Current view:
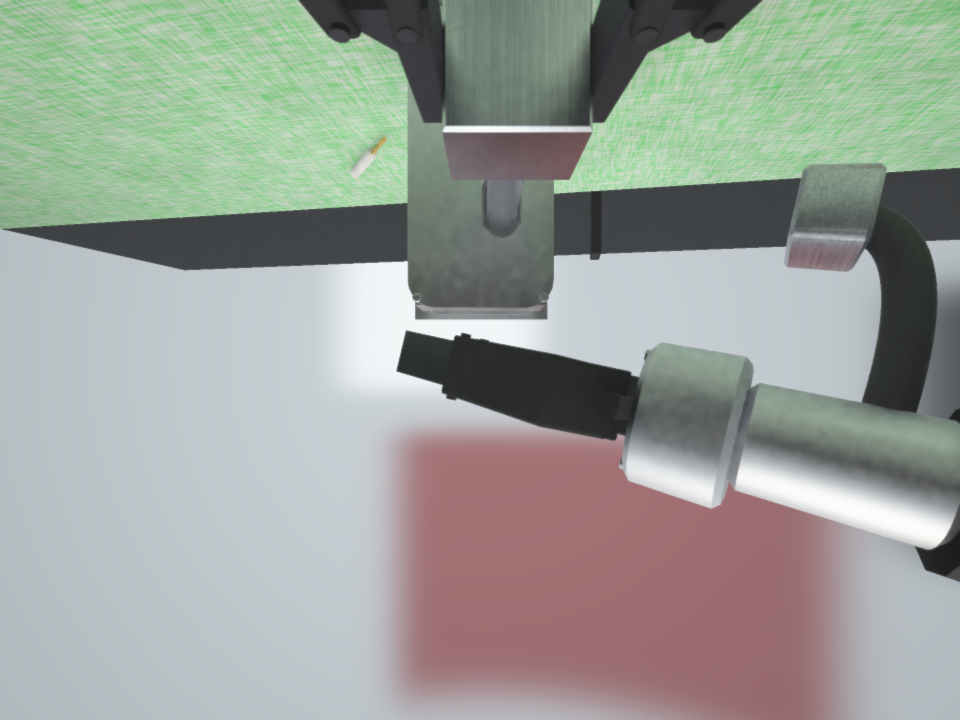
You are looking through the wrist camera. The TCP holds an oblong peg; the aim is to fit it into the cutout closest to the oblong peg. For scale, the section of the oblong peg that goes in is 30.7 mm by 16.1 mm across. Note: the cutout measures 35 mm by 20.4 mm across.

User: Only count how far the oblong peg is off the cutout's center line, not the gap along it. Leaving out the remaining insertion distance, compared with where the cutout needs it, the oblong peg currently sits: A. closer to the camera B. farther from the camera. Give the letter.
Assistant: B
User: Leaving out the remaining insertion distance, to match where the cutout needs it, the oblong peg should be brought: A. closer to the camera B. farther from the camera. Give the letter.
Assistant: A
